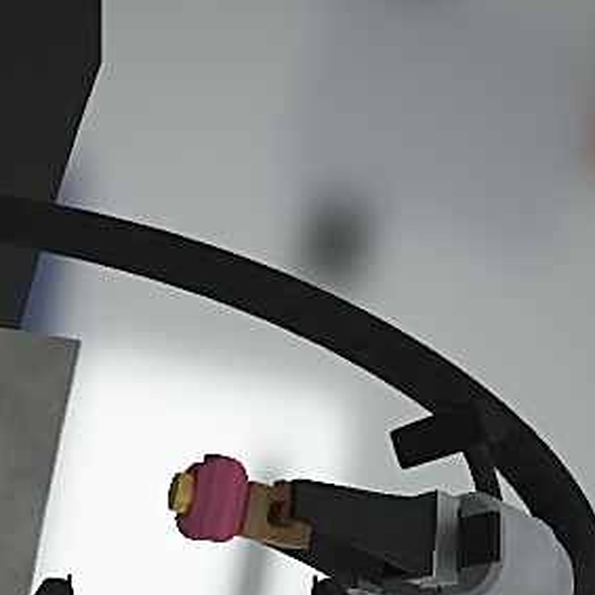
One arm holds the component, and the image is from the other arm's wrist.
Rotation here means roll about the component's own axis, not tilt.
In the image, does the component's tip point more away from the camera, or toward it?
Toward

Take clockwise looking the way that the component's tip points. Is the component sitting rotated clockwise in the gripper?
No
